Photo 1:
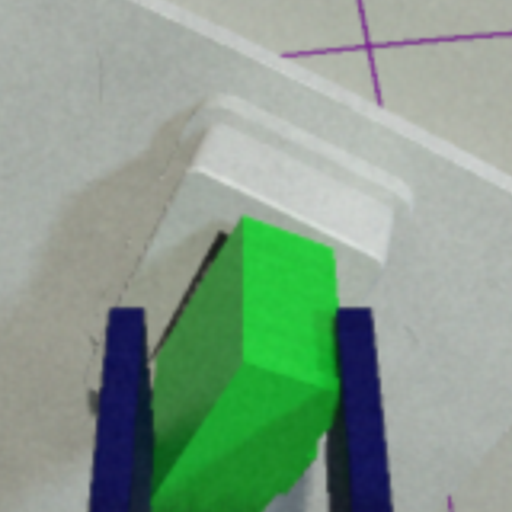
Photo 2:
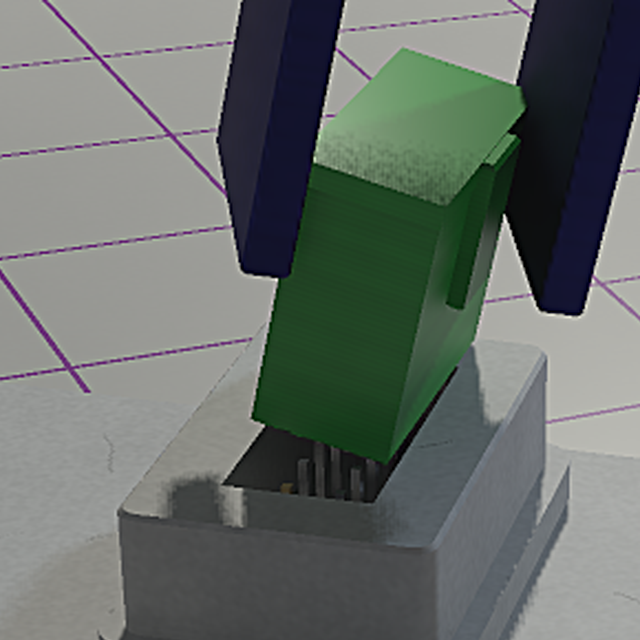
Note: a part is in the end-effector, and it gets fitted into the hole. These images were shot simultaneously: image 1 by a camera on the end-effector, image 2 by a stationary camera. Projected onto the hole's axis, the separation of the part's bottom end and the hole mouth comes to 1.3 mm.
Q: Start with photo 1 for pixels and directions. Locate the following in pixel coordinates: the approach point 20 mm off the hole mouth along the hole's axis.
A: [183, 445]
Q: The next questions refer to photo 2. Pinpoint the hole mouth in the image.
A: [345, 423]
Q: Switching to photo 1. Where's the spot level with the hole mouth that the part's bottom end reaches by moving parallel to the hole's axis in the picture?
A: [243, 297]
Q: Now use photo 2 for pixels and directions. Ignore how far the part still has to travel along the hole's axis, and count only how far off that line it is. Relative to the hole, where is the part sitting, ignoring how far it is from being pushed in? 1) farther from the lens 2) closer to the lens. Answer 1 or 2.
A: 1
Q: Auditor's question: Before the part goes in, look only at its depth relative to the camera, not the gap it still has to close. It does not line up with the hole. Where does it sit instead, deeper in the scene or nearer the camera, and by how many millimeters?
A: Deeper in the scene, 5.1 mm
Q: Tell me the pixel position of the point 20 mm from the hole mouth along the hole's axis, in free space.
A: [338, 185]
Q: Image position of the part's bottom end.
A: [367, 380]
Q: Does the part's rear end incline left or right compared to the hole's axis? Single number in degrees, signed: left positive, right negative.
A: -12
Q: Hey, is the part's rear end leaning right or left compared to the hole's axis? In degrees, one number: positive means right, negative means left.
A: 12
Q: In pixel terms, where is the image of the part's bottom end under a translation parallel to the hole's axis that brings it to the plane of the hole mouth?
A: [367, 395]
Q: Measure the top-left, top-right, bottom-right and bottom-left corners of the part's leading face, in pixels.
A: [349, 300], [474, 342], [386, 467], [250, 421]
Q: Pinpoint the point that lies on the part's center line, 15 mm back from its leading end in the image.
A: [403, 214]
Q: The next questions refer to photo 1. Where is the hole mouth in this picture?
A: [223, 328]
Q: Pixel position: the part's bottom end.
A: [241, 304]
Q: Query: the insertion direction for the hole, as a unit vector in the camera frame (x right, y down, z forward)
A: [0.20, -0.68, 0.71]
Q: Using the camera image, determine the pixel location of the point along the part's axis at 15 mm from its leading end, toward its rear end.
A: [241, 402]
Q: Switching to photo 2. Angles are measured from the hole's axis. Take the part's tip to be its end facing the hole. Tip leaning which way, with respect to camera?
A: Away from the camera.
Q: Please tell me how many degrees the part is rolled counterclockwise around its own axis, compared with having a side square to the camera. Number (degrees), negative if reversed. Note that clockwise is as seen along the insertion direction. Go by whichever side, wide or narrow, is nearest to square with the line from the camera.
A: -12
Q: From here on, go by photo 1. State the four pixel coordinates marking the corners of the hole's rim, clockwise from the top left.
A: [219, 230], [314, 276], [226, 415], [140, 374]
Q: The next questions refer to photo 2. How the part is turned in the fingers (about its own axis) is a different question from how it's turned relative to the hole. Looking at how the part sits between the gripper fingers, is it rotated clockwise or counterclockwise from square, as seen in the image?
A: Clockwise
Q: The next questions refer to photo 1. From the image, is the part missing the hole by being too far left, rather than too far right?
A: No
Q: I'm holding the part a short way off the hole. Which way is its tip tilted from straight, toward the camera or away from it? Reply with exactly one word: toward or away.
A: toward
